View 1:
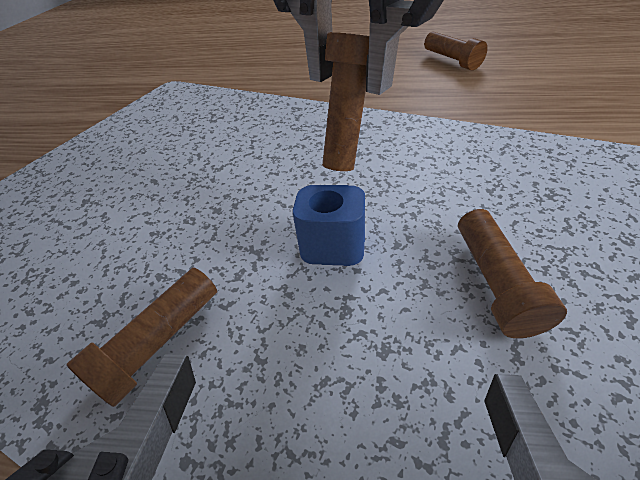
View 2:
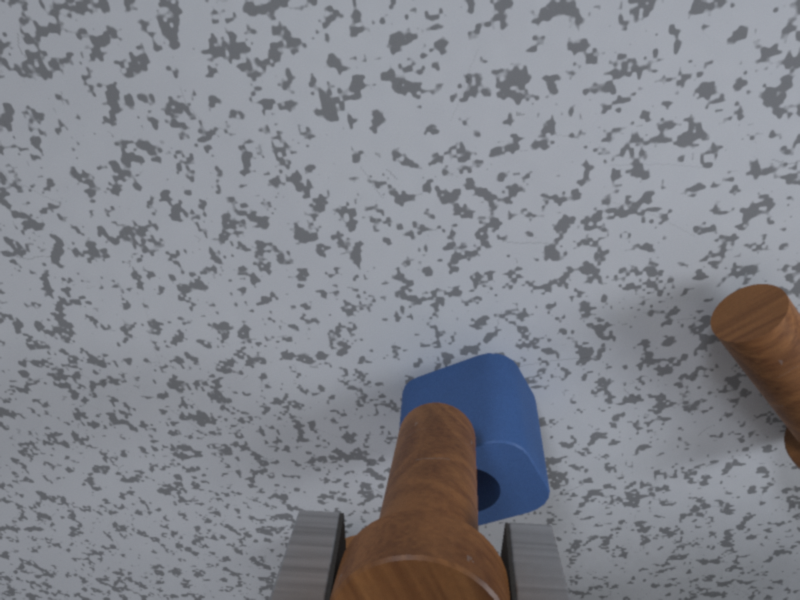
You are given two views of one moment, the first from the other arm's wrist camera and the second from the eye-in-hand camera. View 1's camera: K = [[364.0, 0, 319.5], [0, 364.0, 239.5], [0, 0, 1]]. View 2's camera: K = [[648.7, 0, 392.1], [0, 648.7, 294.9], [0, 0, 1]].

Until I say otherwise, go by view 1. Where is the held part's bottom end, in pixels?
(338, 166)
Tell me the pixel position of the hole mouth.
(326, 201)
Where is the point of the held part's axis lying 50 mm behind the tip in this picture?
(350, 74)
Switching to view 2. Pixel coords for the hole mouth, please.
(465, 490)
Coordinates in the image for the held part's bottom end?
(436, 438)
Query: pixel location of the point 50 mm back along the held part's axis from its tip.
(424, 564)
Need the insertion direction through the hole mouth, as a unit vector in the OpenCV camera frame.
[0.07, -0.57, 0.82]
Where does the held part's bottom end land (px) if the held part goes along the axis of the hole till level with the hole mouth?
(437, 424)
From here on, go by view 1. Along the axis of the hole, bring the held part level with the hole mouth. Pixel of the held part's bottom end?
(338, 173)
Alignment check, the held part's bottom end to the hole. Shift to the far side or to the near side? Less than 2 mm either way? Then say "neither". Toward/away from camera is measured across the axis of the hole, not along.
near side
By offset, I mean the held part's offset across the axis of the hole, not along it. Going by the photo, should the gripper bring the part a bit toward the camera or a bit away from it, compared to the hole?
A bit toward the camera, 25.5 mm.
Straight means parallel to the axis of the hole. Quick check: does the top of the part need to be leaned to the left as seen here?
Yes.
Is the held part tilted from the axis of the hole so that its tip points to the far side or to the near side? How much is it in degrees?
near side, 19°
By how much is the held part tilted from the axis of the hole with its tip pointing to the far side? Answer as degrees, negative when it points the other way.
-19
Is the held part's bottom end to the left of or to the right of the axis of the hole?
right
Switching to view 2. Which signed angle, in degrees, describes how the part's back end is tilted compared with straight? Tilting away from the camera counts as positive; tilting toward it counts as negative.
-22°
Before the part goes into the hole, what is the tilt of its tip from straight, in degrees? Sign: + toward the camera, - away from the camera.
-22°
